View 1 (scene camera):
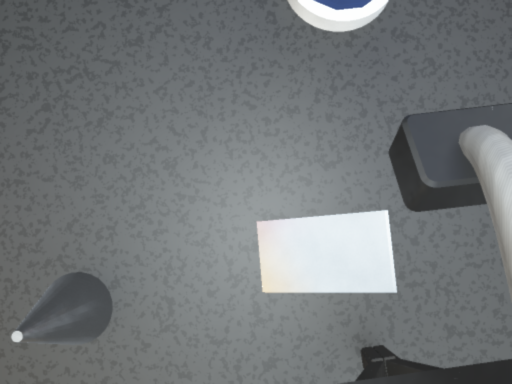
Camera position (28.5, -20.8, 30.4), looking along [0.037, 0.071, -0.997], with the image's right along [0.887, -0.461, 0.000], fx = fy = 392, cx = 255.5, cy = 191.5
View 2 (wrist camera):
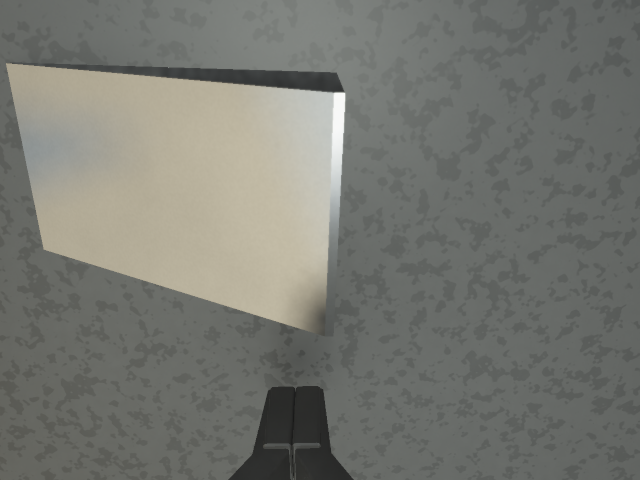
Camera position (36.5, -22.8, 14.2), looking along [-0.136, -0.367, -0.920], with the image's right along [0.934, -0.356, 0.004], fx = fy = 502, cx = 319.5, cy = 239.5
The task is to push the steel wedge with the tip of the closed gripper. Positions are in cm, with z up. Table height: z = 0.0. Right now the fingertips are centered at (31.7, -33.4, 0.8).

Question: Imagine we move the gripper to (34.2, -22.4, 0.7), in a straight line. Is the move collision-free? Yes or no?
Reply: No

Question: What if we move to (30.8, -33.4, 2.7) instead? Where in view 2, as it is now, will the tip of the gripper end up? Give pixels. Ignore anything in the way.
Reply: (267, 454)
